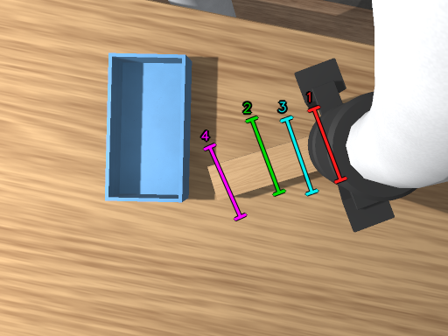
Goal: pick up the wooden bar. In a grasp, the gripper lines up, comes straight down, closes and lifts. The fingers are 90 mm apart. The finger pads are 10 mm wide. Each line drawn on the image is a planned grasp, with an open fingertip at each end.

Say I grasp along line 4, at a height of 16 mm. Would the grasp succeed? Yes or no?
Yes
